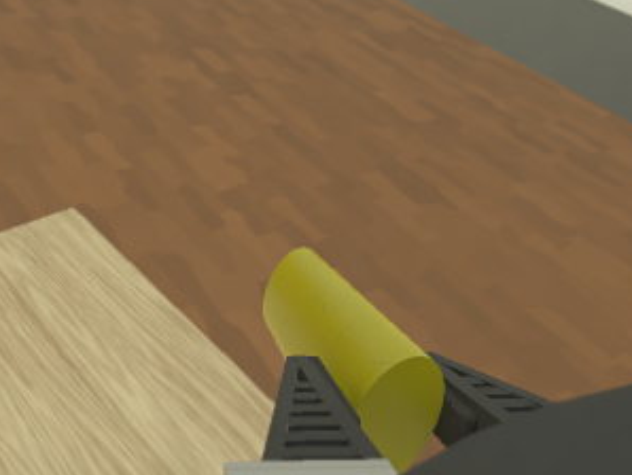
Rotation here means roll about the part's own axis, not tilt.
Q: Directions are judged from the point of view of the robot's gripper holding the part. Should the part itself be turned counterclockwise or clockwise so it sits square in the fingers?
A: Counterclockwise
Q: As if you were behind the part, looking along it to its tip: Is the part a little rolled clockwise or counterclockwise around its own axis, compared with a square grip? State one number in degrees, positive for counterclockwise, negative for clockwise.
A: -19
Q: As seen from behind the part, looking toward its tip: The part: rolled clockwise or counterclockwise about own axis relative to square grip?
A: Clockwise
